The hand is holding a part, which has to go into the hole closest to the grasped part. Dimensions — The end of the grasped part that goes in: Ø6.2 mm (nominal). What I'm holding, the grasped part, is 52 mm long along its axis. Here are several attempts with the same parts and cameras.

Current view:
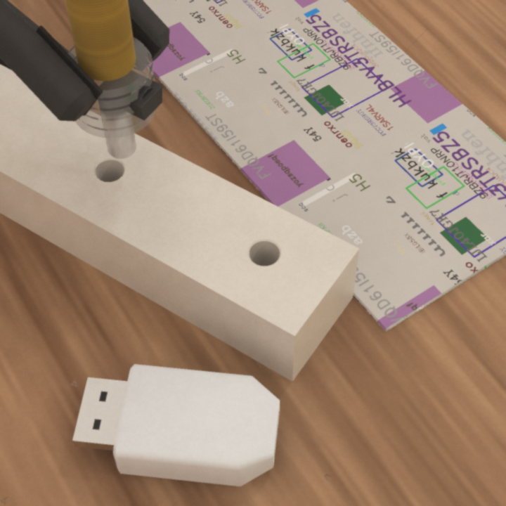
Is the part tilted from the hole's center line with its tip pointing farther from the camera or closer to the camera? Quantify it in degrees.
0°
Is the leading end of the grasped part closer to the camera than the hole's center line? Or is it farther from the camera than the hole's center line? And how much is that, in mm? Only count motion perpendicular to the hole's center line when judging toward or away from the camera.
Closer, 1.0 mm
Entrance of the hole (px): (109, 169)
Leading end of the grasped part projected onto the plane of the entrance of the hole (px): (125, 170)

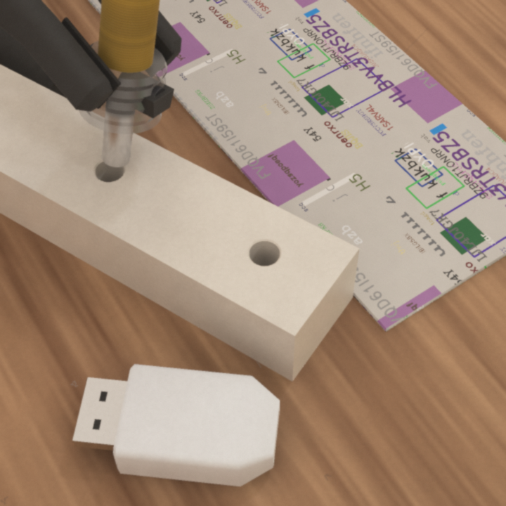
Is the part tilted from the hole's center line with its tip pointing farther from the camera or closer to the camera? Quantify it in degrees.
Closer, 11°
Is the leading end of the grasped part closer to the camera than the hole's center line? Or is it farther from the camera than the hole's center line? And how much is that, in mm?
Farther, 1.0 mm
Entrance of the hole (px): (109, 169)
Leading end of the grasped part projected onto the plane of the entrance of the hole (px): (116, 165)

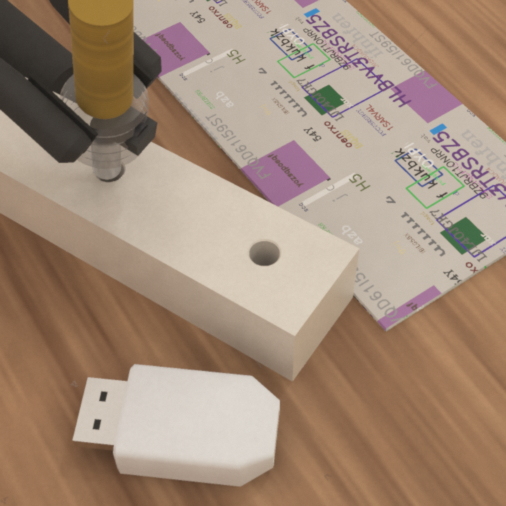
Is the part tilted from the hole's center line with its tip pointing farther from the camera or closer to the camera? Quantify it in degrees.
Farther, 8°
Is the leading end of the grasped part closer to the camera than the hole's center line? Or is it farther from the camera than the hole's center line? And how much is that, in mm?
Closer, 1.1 mm
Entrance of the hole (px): (109, 169)
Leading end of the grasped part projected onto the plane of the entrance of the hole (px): (108, 174)
